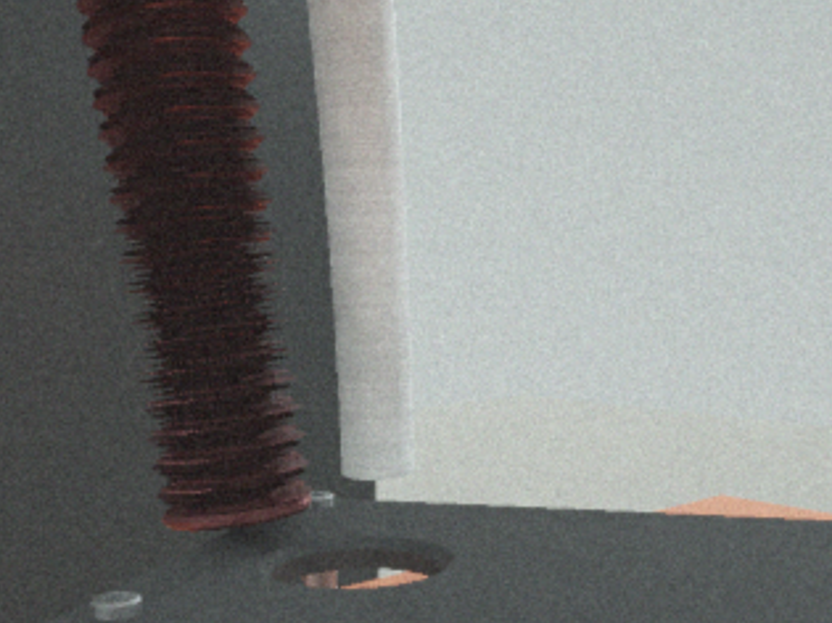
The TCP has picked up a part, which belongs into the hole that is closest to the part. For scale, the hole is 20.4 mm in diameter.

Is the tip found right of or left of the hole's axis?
left
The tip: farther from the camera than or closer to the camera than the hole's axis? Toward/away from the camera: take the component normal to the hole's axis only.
farther
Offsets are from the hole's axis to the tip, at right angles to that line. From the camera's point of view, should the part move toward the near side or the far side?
Toward the near side.
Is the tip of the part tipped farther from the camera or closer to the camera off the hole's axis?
closer
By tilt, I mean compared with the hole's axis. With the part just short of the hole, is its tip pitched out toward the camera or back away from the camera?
Out toward the camera
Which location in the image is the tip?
(238, 515)
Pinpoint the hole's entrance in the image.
(356, 560)
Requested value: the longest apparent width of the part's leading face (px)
141 px
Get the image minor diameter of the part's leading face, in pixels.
23 px
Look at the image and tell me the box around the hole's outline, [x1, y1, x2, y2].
[269, 539, 443, 584]
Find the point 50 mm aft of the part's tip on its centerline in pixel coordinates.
(177, 105)
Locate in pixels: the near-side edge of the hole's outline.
(363, 584)
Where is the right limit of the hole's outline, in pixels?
(442, 555)
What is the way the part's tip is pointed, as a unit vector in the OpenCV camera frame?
[0.11, 0.97, 0.21]
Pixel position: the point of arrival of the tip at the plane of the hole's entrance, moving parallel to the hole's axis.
(240, 535)
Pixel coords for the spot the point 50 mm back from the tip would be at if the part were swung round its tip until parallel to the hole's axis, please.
(212, 100)
